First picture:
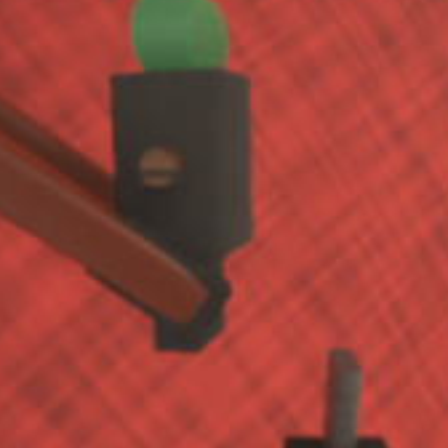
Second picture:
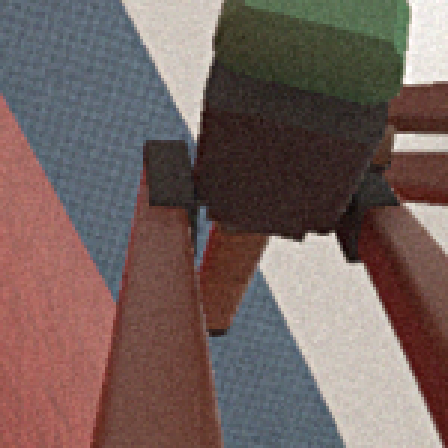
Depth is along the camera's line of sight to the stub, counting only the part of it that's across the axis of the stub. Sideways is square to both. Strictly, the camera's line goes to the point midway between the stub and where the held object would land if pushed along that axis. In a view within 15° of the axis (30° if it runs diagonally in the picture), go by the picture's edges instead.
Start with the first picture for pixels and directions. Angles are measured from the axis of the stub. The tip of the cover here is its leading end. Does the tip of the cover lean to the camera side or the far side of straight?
It leans to the camera side, by 2°.
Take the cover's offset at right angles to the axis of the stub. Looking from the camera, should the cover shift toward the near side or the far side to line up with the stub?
Near side
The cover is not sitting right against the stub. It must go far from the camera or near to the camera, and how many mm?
Near to the camera, by 7 mm.
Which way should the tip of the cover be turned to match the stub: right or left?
Left
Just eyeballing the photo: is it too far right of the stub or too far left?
It's too far left.
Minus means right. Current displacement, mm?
29 mm
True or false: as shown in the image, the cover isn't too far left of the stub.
False
